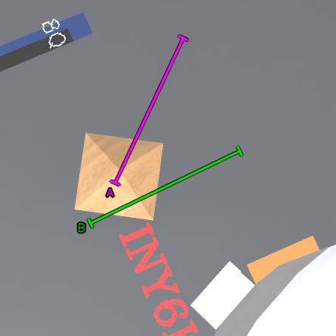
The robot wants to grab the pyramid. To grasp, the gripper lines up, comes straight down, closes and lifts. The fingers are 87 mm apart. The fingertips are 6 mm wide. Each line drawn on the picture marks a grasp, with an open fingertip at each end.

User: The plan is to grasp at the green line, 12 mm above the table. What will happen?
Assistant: The fingers miss it, and close on air.
